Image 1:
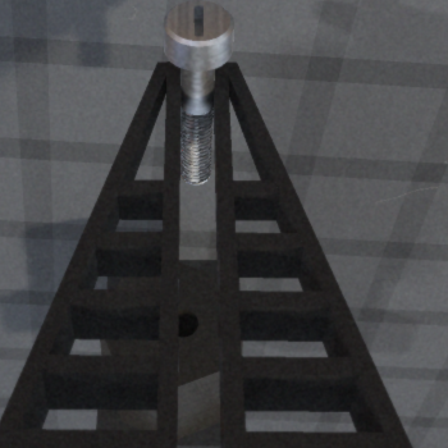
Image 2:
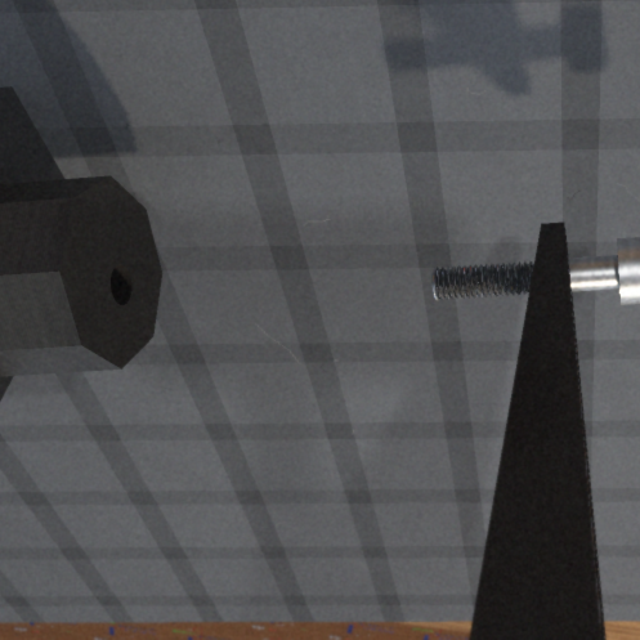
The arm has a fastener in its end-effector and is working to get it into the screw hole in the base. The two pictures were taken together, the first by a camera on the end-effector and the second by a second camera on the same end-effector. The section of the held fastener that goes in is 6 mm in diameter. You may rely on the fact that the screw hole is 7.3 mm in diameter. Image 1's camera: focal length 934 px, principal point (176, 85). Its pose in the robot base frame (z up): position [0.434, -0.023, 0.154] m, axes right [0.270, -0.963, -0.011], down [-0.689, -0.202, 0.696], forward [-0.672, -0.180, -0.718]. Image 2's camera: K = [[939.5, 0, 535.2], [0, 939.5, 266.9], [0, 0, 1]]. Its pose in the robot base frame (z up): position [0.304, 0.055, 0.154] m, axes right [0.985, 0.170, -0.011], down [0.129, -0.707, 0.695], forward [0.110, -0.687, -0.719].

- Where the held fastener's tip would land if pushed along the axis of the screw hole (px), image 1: (192, 334)
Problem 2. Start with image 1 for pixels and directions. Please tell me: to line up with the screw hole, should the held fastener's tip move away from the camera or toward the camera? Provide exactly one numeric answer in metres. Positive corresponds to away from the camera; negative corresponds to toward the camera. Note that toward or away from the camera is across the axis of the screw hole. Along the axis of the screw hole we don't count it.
0.003
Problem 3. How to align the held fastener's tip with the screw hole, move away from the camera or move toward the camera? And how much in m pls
Away, 0.003 m
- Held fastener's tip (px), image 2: (435, 284)
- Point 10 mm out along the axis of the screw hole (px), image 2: (175, 281)
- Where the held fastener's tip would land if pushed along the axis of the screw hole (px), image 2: (121, 304)
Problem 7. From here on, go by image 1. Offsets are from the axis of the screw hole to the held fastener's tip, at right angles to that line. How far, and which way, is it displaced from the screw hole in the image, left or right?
2 mm right
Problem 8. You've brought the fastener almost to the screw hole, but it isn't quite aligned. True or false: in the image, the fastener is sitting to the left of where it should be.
False
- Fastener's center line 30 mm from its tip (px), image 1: (198, 55)
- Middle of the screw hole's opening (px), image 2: (121, 284)
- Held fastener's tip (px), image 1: (195, 173)
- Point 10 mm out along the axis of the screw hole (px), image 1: (182, 299)
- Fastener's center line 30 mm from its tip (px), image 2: (608, 272)
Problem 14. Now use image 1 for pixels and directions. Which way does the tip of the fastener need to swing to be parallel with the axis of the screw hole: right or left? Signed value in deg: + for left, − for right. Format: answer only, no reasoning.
0
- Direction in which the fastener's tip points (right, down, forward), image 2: [-0.99, 0.07, 0.08]
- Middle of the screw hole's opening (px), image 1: (182, 323)
